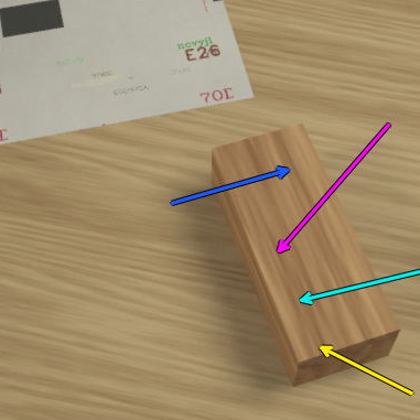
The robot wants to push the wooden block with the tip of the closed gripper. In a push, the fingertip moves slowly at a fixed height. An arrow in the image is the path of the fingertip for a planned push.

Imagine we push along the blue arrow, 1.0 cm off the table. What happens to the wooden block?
It slides, and turns clockwise by about 35° (seen from above).
